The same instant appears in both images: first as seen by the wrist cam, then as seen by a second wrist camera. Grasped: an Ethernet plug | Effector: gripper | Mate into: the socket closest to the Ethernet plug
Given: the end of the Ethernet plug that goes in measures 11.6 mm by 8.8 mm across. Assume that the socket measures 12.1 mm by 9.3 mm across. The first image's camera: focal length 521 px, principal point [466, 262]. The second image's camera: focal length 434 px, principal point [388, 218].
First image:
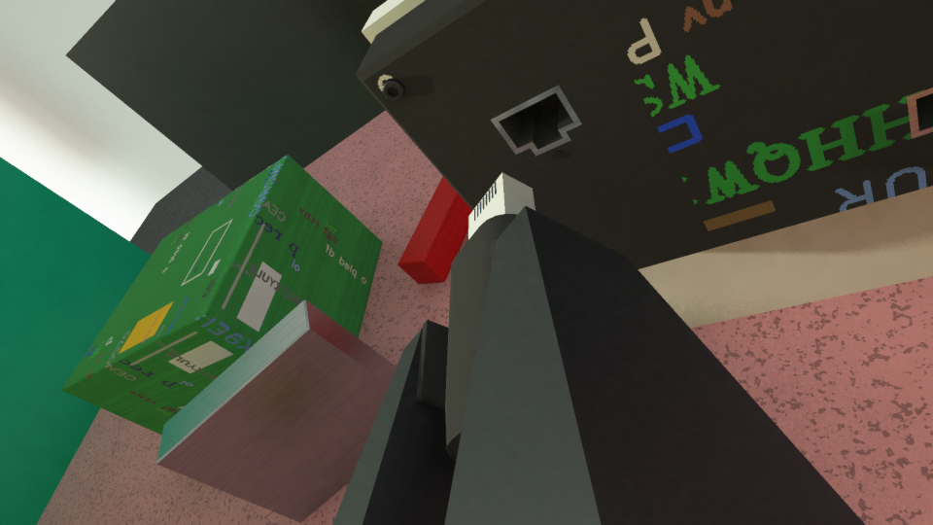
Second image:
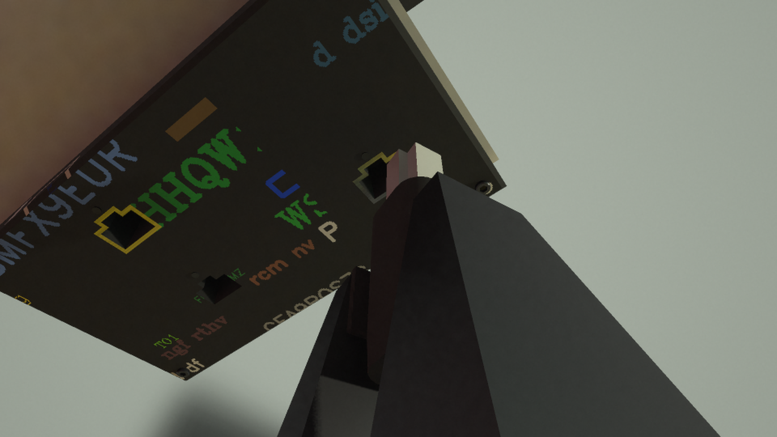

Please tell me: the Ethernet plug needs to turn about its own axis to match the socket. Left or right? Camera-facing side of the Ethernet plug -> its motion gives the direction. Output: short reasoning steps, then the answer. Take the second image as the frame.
Across its tip, its midline runs from [396, 158] to [429, 174]
Matched to the socket, that would run from [402, 153] to [423, 179]
So it's rolled about 24° left
So: Right
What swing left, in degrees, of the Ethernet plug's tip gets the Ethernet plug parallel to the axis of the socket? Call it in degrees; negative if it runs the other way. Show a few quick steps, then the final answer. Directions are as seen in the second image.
Tip at [413, 166]
10 mm back along its center line: [415, 195]
If it were straight, that would be at [421, 191]
The difference has a component of 7.4 px left
At about 4.83 px/mm, that's 7.4 / 4.83 = 1.5 mm
Its rear end leans asin(1.5 / 10) = 9° that way, so its tip points right
So: 9
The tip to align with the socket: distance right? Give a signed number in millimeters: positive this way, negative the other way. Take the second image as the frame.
-7.3
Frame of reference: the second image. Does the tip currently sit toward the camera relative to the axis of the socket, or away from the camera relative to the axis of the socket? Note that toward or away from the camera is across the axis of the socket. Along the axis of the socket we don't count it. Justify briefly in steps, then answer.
The second image: tip at [413, 166], socket at [385, 178]
The first image: tip at [499, 201], socket at [535, 121]
Let g be the gap along the axis, d the offset away from the second image's camera, and s the offset to the right in the second image
s ≈ 7.3 mm
In the second image it looks -1.2 mm out along the axis: 0.54 g + 0.84 d - 0.05 s = -1.2
In the first image it looks 14.8 mm out along the axis: 0.56 g - 0.81 d + 0.18 s = 14.8
Solving: g = 11.7 mm, d = -8.5 mm
So: Toward
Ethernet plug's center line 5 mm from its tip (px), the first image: [500, 218]
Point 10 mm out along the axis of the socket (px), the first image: [532, 155]
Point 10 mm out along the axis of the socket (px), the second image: [390, 200]
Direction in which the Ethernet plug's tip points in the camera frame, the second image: [0.01, -0.69, 0.73]
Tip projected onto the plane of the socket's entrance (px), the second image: [405, 142]
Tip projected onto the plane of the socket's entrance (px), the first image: [505, 162]
